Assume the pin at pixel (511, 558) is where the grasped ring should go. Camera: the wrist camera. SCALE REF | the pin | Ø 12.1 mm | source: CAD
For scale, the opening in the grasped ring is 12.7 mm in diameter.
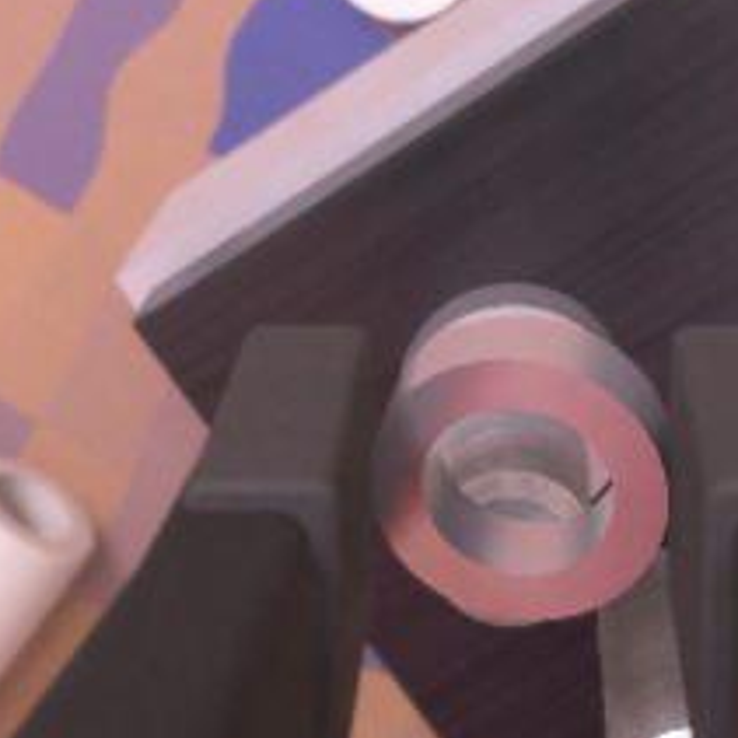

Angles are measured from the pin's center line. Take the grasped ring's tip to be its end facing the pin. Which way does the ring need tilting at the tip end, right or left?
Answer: Left
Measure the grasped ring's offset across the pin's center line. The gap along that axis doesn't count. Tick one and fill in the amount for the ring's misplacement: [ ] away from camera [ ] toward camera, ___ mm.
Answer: Toward camera, 10.3 mm
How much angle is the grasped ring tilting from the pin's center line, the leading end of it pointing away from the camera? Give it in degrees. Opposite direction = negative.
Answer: -9
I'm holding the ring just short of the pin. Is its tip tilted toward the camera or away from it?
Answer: Toward the camera.
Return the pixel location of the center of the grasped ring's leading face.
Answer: [529, 442]
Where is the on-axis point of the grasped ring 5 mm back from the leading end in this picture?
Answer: [519, 485]
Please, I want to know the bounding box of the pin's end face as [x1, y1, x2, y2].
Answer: [446, 497, 576, 618]
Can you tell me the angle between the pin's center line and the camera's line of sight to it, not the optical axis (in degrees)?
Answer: 28°
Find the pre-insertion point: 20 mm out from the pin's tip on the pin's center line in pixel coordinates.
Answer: [509, 721]
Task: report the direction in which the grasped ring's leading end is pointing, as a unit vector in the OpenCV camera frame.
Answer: [0.14, -0.30, 0.94]
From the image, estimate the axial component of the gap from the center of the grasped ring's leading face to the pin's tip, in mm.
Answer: 3.5 mm
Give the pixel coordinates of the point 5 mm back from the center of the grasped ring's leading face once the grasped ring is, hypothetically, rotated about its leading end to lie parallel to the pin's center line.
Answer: [529, 475]
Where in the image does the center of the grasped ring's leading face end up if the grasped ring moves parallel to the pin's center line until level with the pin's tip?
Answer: [529, 421]
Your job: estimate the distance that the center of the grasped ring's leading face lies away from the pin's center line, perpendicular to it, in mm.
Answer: 10.4 mm
